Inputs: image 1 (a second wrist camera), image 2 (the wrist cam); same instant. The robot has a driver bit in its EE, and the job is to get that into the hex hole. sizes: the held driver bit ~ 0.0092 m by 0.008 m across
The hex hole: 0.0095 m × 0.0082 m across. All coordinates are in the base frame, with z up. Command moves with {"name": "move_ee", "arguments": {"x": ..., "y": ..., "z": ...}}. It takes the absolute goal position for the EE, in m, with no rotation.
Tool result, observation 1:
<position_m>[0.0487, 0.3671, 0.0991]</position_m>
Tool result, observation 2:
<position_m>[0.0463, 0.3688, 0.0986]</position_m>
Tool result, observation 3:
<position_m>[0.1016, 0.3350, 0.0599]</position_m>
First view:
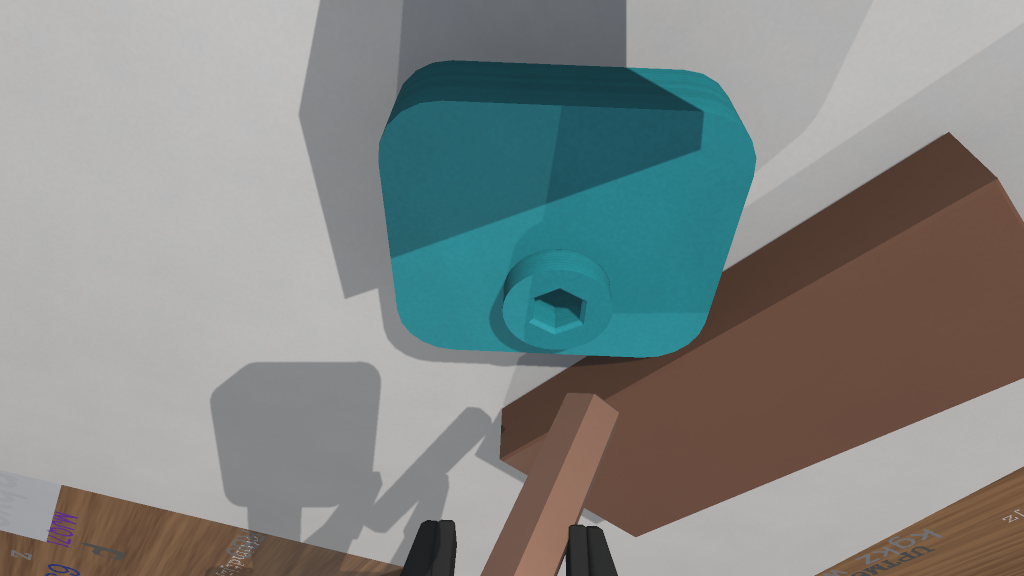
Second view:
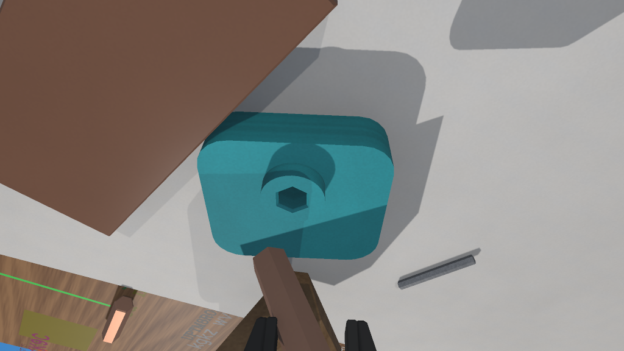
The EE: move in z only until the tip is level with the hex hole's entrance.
{"name": "move_ee", "arguments": {"x": 0.1016, "y": 0.3350, "z": 0.0391}}
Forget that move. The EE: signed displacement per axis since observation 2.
[0.0553, -0.0338, -0.0387]
